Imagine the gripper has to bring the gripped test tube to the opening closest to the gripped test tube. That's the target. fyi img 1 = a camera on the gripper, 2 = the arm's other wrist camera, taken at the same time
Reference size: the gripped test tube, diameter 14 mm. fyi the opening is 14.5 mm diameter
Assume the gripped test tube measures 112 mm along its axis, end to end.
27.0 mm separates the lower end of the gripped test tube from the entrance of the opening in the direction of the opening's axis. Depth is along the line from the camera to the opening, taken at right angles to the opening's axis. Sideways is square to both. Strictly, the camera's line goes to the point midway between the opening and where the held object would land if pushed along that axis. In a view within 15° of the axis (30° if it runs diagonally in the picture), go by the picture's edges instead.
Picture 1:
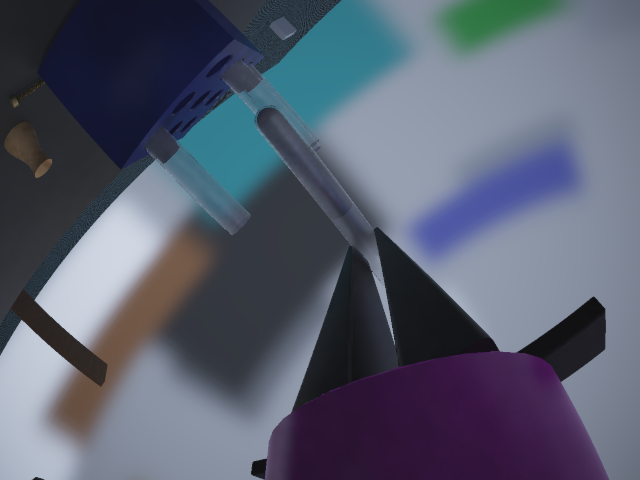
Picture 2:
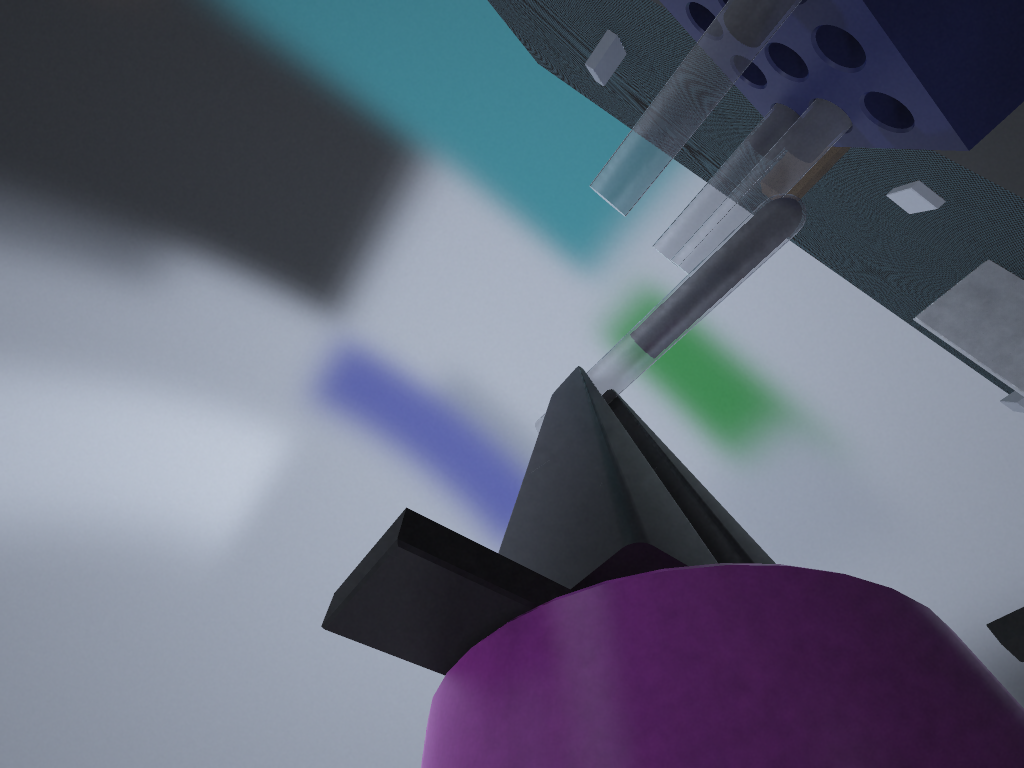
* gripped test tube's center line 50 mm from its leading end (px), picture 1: (327, 192)
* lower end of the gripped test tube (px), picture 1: (260, 108)

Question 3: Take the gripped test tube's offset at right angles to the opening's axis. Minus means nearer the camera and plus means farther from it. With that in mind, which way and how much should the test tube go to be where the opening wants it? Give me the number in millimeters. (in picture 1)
-1.2 mm
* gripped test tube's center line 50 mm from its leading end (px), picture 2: (669, 321)
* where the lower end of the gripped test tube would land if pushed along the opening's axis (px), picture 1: (220, 66)

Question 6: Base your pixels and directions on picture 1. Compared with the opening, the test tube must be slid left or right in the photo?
Left

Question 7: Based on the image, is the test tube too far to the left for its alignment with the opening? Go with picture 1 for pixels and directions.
No
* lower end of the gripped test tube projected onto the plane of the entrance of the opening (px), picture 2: (882, 114)
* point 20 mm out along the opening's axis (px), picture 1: (248, 98)
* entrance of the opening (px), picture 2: (885, 112)
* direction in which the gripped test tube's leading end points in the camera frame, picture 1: [-0.60, -0.70, -0.39]
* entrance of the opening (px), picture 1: (219, 67)
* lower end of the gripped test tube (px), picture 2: (798, 199)

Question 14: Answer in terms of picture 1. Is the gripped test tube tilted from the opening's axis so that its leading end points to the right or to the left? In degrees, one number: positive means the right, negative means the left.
3

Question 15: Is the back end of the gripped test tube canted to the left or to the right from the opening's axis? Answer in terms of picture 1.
left
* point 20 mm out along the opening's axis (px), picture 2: (821, 178)
